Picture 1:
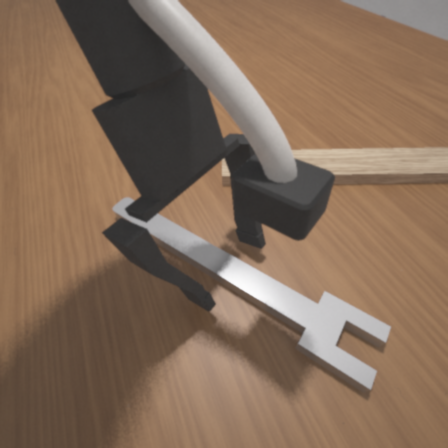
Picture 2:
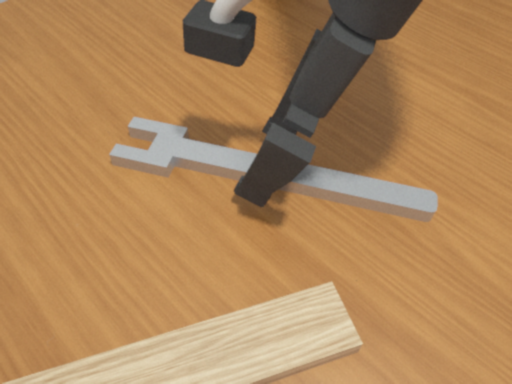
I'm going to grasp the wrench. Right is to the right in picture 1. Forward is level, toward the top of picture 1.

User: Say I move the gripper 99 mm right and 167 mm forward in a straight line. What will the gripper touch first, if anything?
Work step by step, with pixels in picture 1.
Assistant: Path of the gripper's tip: [228, 269] to [310, 145]
Height above the table: 12 mm to 12 mm
After 21 mm, a finger hits the wrench at [206, 267].
Answer: The wrench
